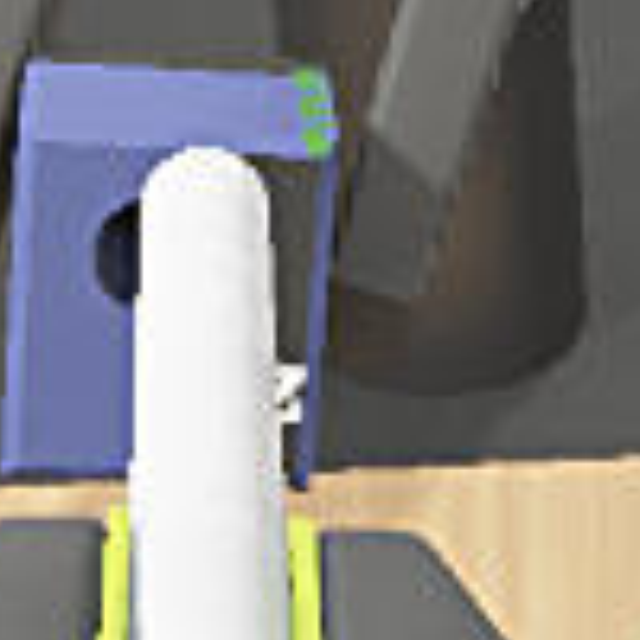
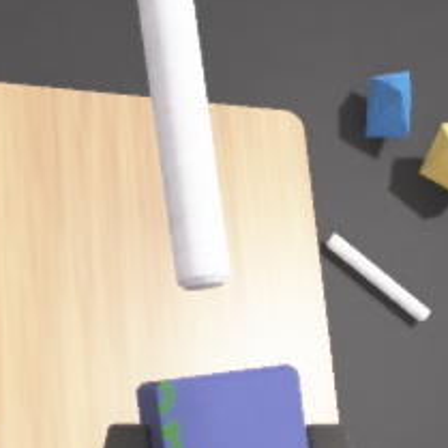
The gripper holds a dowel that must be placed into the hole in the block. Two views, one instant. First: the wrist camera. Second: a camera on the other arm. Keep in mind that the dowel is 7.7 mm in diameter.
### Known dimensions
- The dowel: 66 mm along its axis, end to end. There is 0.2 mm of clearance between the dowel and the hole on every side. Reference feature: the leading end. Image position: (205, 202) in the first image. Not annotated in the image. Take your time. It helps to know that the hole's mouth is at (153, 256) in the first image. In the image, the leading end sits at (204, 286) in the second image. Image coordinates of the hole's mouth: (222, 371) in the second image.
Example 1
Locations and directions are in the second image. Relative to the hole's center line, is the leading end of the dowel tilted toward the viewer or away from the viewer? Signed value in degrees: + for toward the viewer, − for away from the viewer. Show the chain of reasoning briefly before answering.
If it were straight, the dowel would be seen about 95° from end-on
It's seen about 99° from end-on
Its rear end leans 99 - 95 = 4° away from the viewer, so its leading end points toward the viewer
Answer: 4

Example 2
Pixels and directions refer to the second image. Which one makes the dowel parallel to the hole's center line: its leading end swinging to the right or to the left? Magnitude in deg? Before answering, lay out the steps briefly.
Leading end at (204, 286)
30 mm back along its center line: (175, 72)
If it were straight, that would be at (176, 67)
The difference has a component of 1.7 px to the left
At about 7.2 px/mm, that's 1.7 / 7.2 = 0.2 mm
Its rear end leans asin(0.2 / 30) = 0° that way
Answer: 0°

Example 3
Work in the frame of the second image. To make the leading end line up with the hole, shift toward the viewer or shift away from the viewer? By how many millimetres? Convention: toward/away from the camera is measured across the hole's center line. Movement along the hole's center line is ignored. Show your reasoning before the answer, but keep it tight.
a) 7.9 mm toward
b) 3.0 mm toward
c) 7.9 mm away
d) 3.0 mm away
The second image: leading end at (204, 286), hole at (222, 371)
The first image: leading end at (205, 202), hole at (153, 256)
Let g be the gap along the axis, d the offset away from the second image's camera, and s the offset to the right in the second image
s ≈ -1.1 mm
In the second image it looks 12.2 mm out along the axis: 1.0 g = 12.2
In the first image it looks -3.3 mm out along the axis: 0.3 g + 0.92 d - 0.26 s = -3.3
Solving: g = 12.2 mm, d = -7.9 mm
Answer: c
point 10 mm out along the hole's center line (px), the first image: (153, 305)
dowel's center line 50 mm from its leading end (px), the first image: (208, 574)
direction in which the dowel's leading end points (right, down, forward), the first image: [0.01, -0.35, 0.94]
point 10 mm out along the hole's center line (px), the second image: (214, 305)
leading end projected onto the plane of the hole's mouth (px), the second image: (215, 373)
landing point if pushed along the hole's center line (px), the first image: (202, 147)

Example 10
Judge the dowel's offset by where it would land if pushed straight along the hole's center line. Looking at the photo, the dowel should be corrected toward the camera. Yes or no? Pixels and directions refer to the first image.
No

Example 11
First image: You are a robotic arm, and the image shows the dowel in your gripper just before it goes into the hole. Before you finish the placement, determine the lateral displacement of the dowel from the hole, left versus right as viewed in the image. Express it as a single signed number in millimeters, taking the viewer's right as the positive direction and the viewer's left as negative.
+3.4 mm

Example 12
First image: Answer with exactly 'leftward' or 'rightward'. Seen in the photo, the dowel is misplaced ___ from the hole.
rightward
